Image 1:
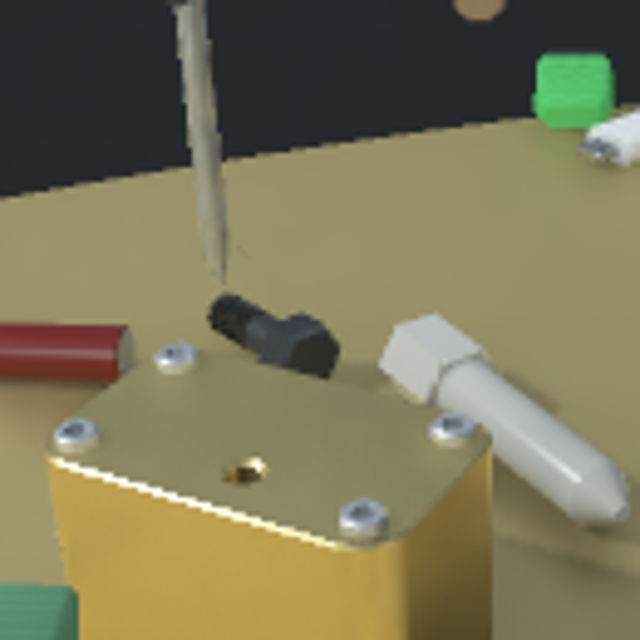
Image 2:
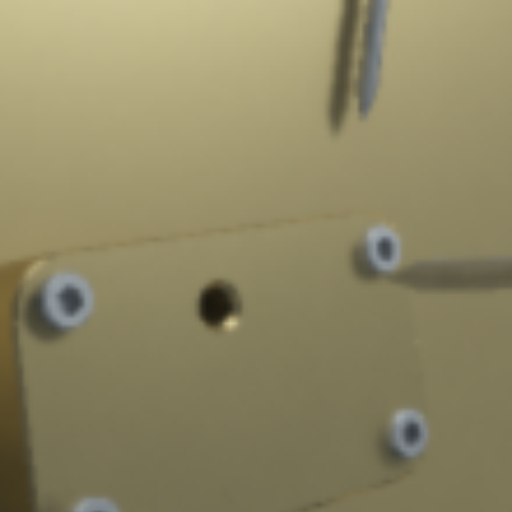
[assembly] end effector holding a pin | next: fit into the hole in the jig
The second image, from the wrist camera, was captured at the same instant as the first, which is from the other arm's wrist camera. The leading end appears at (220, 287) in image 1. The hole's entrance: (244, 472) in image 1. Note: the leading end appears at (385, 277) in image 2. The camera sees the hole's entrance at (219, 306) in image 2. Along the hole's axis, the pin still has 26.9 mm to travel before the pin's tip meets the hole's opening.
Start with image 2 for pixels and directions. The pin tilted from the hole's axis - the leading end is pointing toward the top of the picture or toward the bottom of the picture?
Up
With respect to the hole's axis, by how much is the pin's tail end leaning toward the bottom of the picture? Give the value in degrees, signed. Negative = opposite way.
6
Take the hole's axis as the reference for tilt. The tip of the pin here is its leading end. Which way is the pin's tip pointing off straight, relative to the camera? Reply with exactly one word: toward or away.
toward
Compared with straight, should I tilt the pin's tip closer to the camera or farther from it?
Farther from the camera.
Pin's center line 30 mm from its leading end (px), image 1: (194, 49)
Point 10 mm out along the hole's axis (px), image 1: (237, 406)
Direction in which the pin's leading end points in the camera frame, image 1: [0.10, 0.85, 0.52]
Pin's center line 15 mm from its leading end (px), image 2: (495, 273)
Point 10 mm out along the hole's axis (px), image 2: (276, 296)
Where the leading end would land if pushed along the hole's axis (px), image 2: (225, 304)
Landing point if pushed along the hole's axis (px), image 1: (239, 471)
